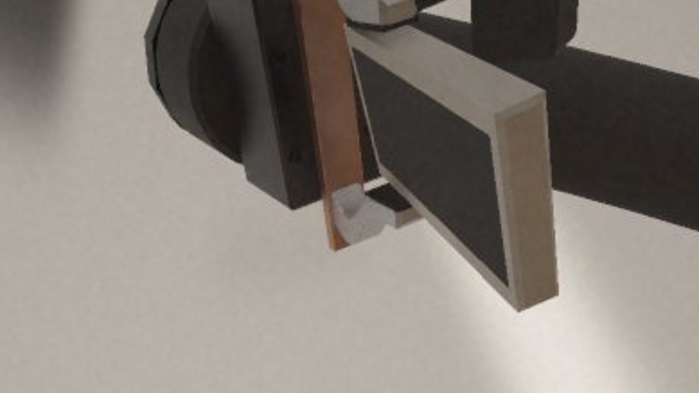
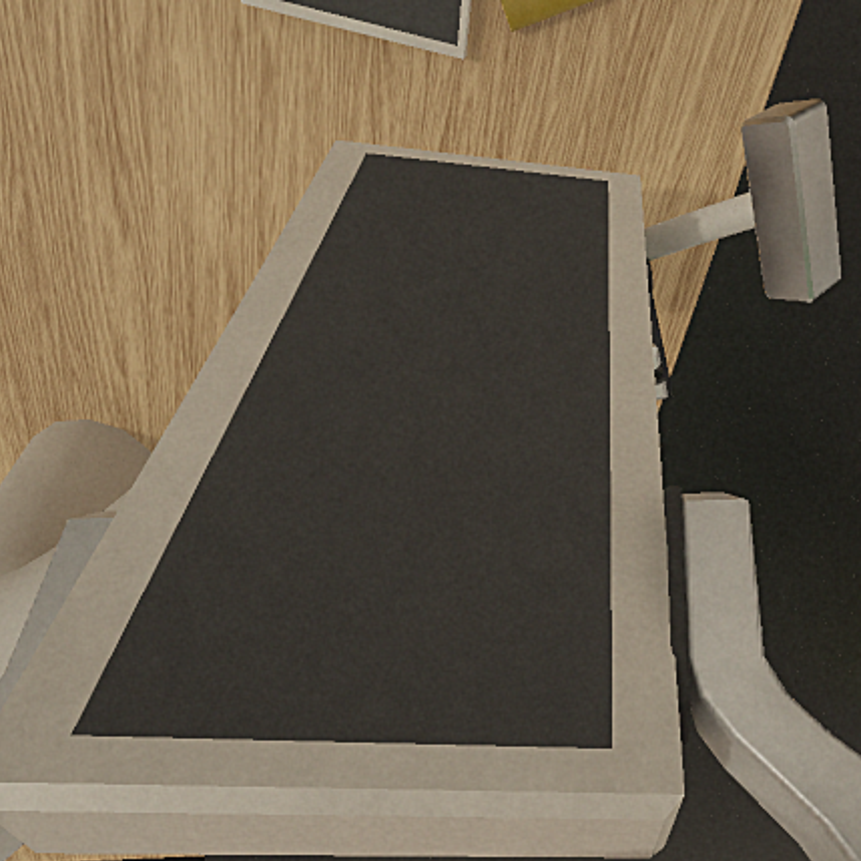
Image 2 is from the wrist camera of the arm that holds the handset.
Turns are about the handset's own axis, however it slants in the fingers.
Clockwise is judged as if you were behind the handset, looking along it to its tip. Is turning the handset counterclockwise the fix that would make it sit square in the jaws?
Yes

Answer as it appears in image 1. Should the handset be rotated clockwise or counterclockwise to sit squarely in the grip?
Clockwise

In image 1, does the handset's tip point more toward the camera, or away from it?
Toward

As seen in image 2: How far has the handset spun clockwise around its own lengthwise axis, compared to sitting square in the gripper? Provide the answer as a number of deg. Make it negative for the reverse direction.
9

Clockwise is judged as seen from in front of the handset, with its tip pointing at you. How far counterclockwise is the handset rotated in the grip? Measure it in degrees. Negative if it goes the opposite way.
9
